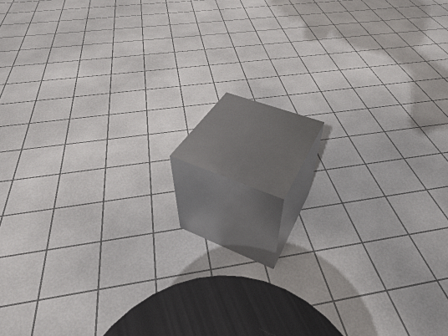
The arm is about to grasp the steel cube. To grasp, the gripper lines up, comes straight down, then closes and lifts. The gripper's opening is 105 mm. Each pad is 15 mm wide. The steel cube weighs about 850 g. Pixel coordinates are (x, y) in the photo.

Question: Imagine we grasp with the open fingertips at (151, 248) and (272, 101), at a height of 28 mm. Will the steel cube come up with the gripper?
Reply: Yes
